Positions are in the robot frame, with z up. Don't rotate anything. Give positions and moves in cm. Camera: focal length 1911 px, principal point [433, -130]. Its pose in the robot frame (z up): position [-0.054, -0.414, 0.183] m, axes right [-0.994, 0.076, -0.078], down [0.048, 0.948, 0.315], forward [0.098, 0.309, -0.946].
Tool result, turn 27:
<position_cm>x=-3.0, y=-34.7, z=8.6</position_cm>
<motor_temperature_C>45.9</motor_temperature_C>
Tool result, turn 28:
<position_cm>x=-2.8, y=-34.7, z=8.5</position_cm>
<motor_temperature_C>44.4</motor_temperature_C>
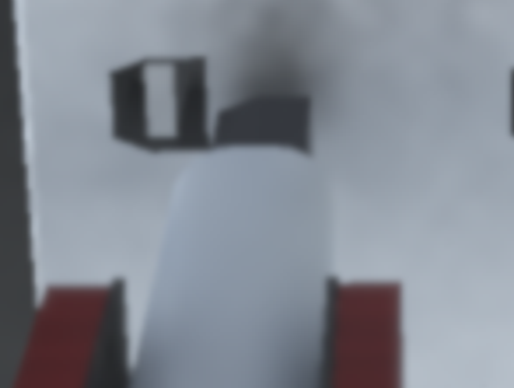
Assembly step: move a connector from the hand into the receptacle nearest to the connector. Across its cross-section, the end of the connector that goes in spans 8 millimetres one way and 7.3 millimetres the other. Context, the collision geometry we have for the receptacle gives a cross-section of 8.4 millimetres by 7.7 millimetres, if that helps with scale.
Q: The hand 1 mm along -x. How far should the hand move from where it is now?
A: x=-0.1, y=0.0, z=0.0

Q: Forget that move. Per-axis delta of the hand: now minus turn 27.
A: x=0.2, y=0.0, z=-0.1

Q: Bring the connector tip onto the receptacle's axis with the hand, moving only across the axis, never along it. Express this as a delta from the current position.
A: x=0.9, y=-0.2, z=0.1

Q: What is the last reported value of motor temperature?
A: 44.4 C
